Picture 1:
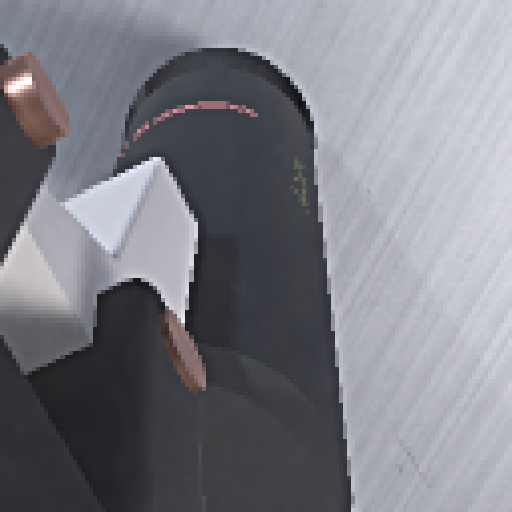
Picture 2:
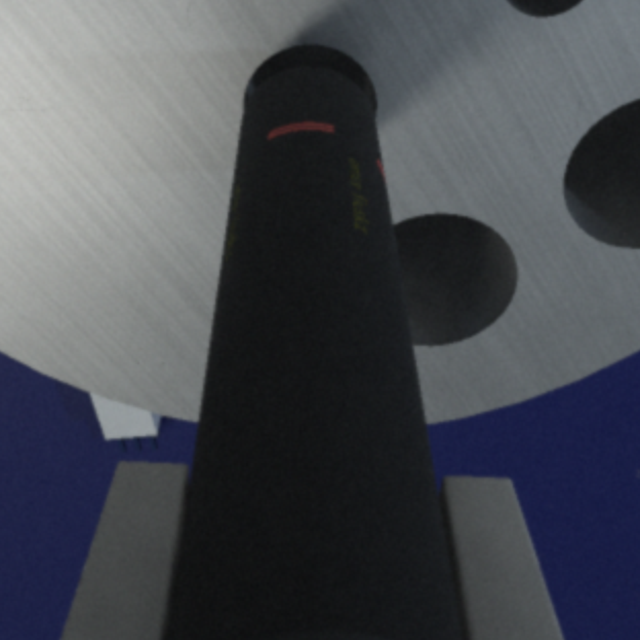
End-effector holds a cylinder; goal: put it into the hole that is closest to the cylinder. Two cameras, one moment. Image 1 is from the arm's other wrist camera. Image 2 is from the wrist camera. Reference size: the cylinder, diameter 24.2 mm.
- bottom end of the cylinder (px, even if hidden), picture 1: [219, 158]
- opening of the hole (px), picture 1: [219, 143]
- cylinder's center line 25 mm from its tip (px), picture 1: [212, 211]
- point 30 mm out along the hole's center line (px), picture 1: [212, 205]
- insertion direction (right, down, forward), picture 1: [0.00, -0.35, 0.94]
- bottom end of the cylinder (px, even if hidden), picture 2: [308, 123]
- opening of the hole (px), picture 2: [310, 107]
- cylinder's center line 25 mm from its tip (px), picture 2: [309, 196]
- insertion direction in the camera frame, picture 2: [0.00, -0.50, 0.86]
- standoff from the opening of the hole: 6.9 mm
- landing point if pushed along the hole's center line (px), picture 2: [308, 107]
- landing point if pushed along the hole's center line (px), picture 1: [220, 145]
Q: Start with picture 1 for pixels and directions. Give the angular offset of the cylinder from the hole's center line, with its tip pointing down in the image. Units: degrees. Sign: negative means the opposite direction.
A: 0
